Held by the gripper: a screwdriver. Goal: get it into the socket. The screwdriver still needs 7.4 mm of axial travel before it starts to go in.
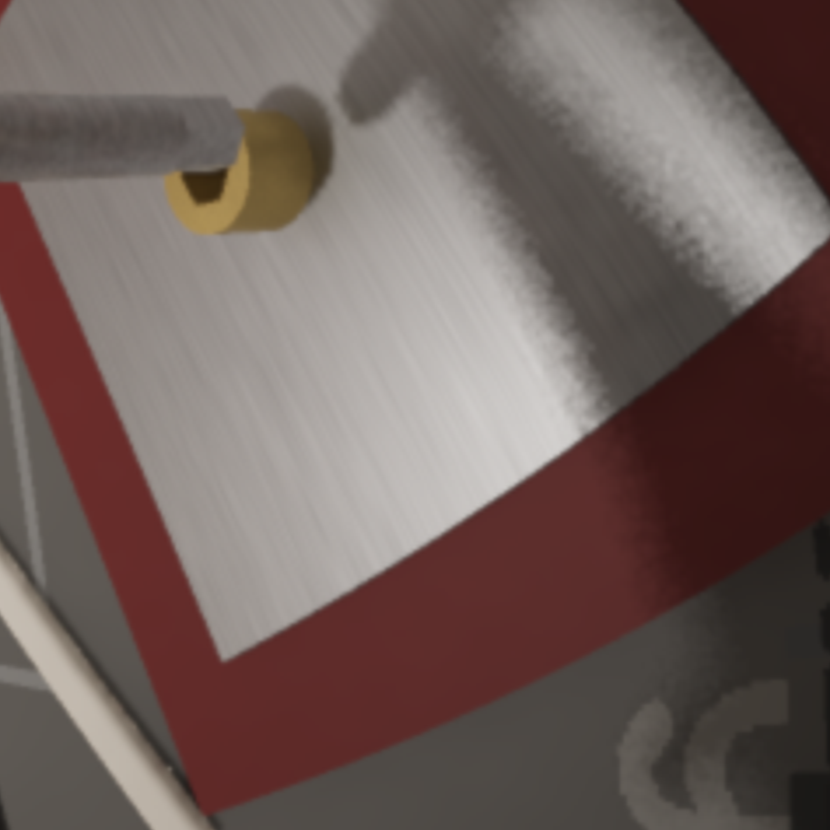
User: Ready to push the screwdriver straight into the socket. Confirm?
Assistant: No. Swing the screwdriver's tail end 2° toward the camera, pivoting on its tip. Move the screwdriver 4.9 mm down in the image and 11.2 mm away from the camera. Then slide it straight in.

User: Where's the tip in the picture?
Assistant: (222, 134)

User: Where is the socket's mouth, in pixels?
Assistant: (204, 171)

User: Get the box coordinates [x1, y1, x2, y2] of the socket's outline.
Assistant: [181, 136, 229, 205]

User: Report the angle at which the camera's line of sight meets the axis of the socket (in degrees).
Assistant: 47°

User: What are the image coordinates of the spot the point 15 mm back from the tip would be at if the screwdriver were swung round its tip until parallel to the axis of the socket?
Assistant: (130, 132)

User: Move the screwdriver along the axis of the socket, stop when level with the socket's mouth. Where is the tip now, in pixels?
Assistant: (262, 135)
